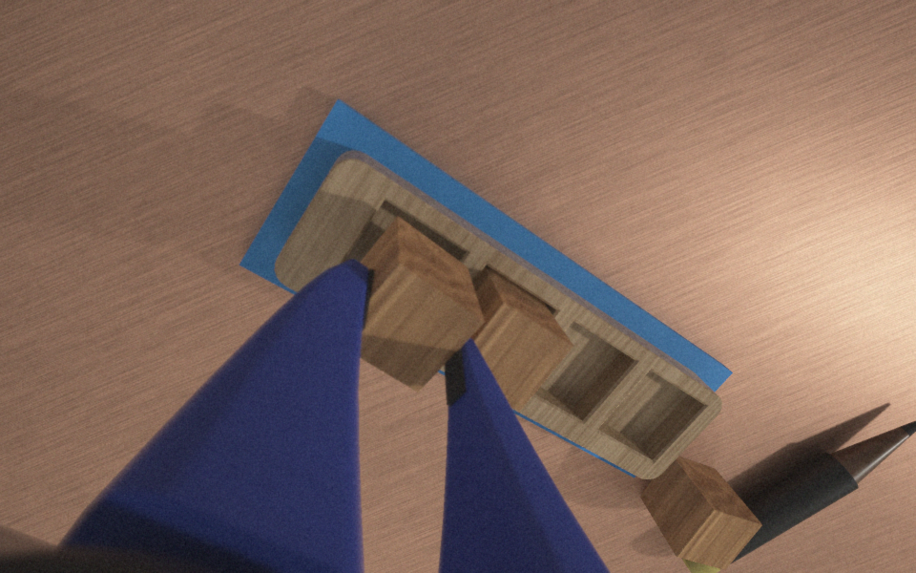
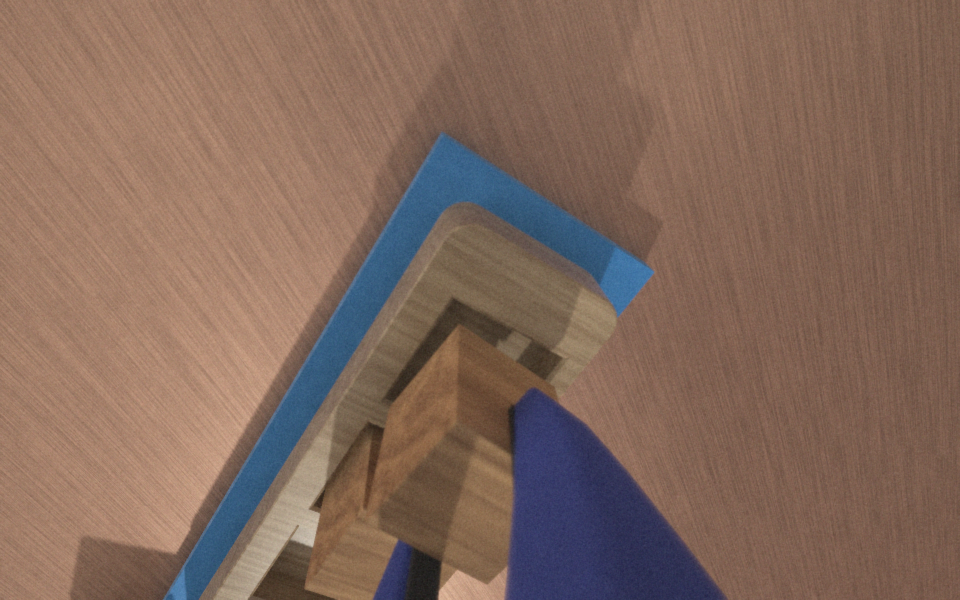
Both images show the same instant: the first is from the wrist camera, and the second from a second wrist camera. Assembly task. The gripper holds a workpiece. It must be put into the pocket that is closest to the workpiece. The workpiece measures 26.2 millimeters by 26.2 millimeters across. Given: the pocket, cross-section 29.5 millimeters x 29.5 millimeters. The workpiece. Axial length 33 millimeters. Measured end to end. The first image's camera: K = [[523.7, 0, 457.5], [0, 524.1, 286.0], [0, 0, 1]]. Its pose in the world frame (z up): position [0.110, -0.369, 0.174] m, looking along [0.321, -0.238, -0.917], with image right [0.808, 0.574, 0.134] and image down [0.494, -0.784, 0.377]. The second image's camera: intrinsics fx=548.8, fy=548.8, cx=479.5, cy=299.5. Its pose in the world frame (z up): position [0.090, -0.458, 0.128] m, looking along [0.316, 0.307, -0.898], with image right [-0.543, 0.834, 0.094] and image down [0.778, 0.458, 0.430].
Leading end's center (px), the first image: (406, 274)
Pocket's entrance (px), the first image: (399, 266)
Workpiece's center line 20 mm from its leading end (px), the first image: (407, 306)
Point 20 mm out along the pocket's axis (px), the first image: (402, 292)
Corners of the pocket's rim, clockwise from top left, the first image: (384, 200), (466, 252), (413, 326), (331, 280)
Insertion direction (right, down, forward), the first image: [-0.13, -0.38, 0.92]
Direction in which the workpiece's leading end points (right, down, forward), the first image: [-0.11, -0.44, 0.89]
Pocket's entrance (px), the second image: (474, 380)
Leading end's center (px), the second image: (471, 396)
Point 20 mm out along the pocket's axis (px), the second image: (483, 437)
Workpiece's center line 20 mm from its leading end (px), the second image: (472, 457)
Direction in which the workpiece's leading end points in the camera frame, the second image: [-0.02, -0.42, 0.91]
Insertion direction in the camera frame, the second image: [-0.09, -0.43, 0.90]
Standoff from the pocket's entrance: 3.9 mm
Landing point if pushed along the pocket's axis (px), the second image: (470, 386)
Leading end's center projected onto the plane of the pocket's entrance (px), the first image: (405, 269)
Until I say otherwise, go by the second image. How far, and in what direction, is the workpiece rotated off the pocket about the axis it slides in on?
4 degrees clockwise
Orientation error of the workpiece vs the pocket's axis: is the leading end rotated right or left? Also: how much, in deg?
4° right
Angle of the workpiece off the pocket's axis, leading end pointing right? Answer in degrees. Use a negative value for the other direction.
4
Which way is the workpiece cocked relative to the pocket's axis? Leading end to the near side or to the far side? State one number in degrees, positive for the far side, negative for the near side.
2
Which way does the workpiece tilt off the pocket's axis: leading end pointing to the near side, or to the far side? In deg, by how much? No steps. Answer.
2° to the far side
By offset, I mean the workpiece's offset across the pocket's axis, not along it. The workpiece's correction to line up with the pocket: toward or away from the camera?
Toward
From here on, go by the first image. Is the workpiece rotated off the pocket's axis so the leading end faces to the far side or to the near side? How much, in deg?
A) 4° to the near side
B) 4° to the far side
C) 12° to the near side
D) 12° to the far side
A
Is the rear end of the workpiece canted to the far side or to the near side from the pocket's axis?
Far side
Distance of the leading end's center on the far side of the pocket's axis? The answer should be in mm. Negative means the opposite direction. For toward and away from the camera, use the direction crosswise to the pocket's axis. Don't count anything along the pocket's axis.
1.2
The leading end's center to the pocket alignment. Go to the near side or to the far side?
Near side
